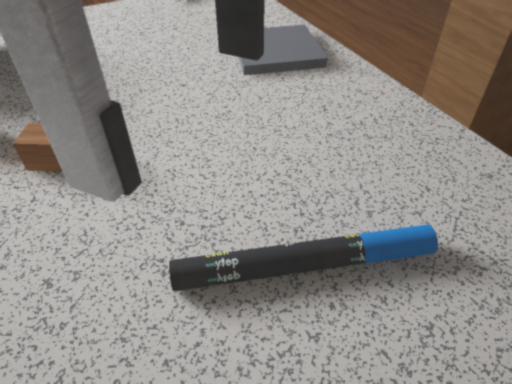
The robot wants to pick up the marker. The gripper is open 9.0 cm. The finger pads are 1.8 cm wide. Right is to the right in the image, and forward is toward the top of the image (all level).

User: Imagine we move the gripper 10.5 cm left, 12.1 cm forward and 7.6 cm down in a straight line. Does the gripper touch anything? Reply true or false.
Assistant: true
